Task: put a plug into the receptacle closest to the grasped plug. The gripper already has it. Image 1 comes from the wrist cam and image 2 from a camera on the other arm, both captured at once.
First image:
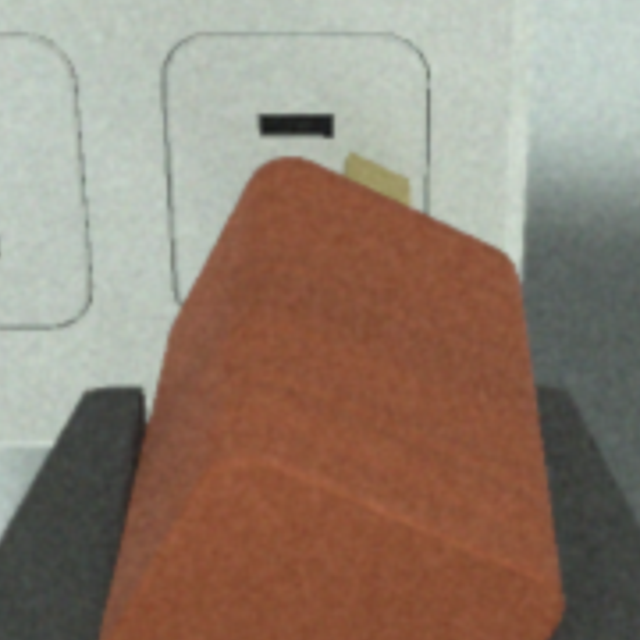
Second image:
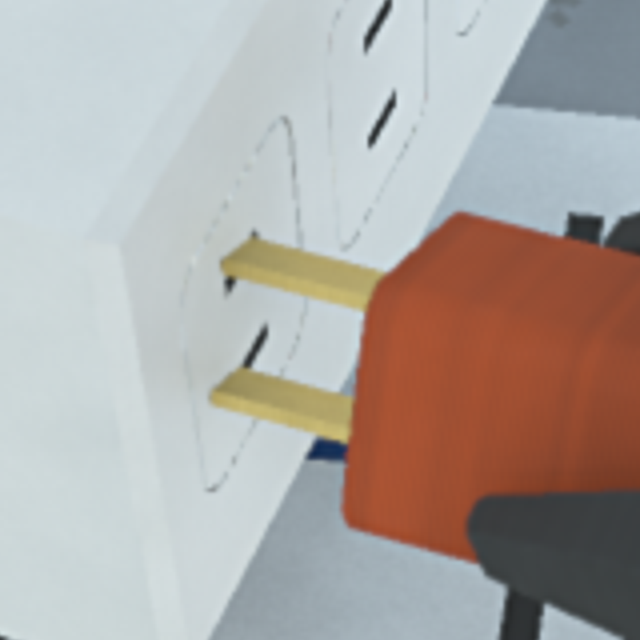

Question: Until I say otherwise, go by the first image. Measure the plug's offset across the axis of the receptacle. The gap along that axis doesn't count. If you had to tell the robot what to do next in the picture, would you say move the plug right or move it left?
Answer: I'd say move it left.
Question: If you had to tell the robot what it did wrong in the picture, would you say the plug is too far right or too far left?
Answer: I'd say it's too far right.
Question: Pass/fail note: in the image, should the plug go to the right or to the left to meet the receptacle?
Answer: To the left
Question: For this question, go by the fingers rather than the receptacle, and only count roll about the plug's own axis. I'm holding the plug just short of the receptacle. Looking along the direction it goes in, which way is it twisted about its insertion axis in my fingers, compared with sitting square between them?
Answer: Clockwise
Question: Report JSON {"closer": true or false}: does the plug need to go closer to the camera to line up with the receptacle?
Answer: {"closer": true}
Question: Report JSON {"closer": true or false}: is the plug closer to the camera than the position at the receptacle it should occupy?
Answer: {"closer": false}
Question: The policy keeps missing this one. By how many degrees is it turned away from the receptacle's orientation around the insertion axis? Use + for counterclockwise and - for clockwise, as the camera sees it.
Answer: -27°
